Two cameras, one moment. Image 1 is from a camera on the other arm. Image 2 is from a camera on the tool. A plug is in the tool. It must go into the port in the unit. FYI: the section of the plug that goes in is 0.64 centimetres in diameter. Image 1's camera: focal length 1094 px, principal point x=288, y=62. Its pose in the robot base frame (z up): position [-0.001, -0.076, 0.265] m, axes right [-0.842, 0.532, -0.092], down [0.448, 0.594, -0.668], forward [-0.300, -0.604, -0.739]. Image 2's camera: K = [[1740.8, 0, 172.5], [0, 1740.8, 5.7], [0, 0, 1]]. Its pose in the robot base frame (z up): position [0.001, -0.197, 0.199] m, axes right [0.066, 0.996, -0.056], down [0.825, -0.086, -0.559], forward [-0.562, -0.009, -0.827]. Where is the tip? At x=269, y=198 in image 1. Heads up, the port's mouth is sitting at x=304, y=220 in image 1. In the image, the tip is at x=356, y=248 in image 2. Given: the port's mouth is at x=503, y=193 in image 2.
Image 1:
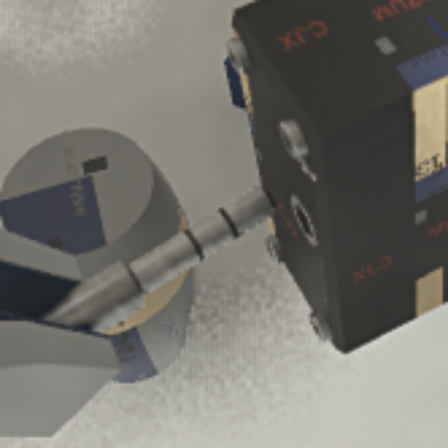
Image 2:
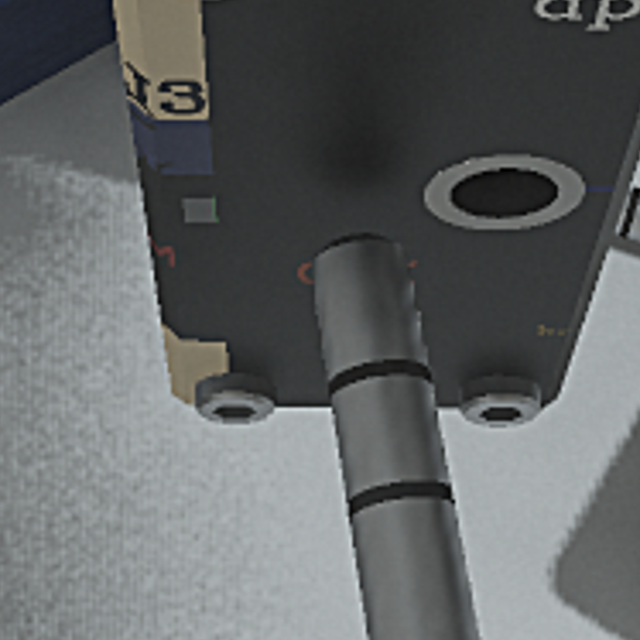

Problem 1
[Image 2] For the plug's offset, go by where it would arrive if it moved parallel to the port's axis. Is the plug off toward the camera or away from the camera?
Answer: away from the camera

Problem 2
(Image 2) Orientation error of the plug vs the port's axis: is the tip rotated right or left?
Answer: left

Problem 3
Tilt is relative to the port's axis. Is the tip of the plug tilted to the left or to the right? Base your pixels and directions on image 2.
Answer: The tip is tilted to the left.
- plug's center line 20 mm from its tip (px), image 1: x=179, y=253
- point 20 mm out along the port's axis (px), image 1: x=204, y=268
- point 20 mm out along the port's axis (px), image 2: x=529, y=500
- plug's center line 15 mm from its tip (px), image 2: x=395, y=474
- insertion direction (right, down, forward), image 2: [0.03, -0.83, 0.56]
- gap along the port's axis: 3 mm
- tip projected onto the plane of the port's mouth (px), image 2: x=355, y=211
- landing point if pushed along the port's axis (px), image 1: x=282, y=192

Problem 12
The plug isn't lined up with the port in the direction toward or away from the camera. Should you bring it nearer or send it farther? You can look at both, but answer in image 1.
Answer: Nearer

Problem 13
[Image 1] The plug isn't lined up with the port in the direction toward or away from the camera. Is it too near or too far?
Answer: Too far
